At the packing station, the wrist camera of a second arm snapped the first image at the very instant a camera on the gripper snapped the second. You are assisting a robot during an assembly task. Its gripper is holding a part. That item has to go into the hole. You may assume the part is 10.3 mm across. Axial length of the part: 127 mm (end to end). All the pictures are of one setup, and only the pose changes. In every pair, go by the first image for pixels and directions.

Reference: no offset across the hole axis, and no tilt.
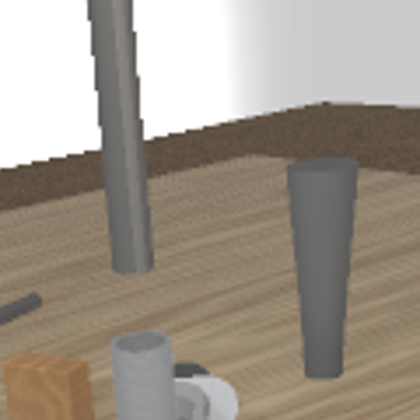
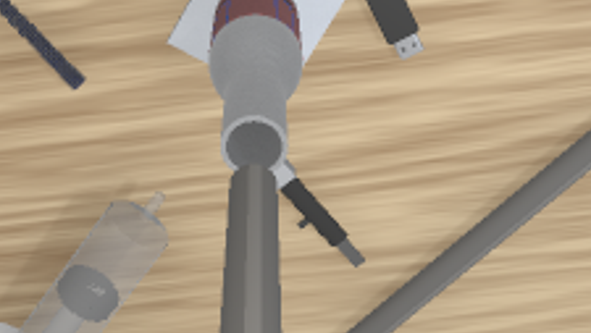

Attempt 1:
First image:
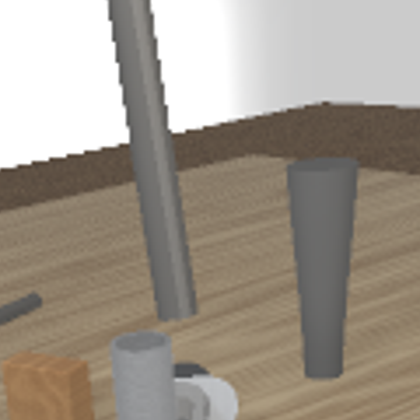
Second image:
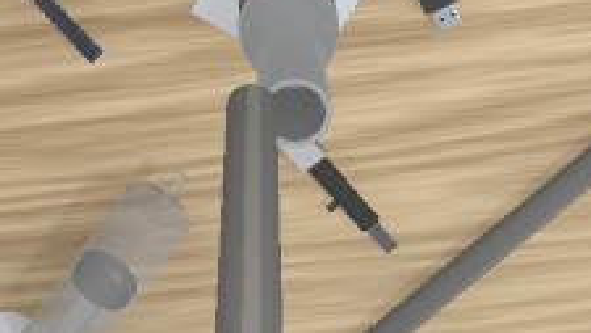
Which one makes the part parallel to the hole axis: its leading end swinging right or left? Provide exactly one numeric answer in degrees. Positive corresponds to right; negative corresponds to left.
-5

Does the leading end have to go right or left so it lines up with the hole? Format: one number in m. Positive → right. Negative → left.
-0.0101
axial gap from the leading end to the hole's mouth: 0.0058 m

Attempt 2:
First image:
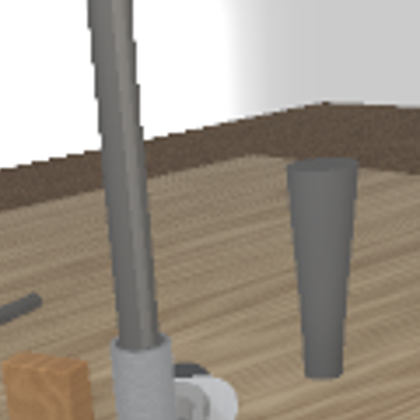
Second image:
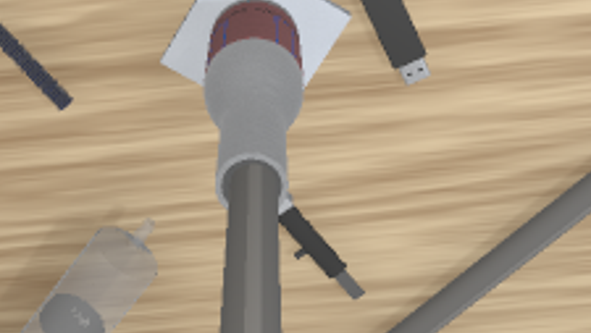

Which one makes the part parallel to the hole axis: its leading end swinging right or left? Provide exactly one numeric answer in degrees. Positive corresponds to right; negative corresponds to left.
0

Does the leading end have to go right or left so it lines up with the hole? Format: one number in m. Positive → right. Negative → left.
+0.0002
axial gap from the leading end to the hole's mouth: 0.0003 m

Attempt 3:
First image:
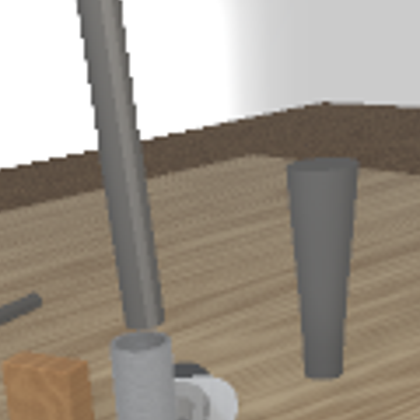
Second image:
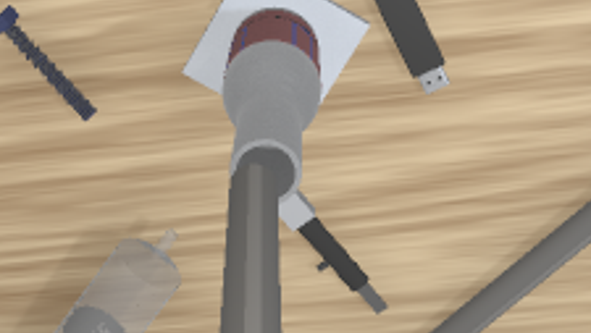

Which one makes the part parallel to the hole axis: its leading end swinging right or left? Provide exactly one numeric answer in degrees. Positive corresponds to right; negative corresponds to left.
-3

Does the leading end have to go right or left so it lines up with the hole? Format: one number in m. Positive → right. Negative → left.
-0.0017
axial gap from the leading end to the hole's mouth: 0.0041 m

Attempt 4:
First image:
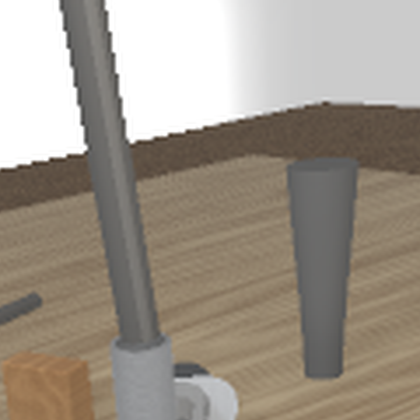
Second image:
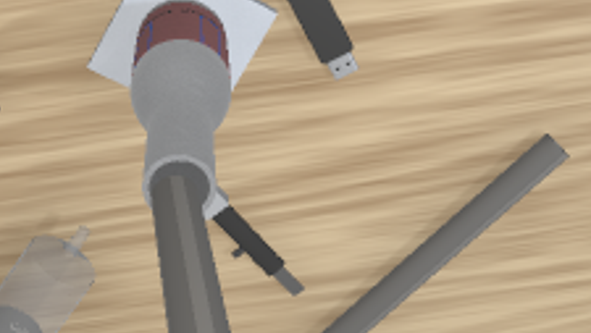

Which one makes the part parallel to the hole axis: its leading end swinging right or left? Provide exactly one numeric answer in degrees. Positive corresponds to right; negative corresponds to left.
-4

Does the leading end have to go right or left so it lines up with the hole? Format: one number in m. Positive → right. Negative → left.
-0.0002
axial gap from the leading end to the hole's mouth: 0.0010 m
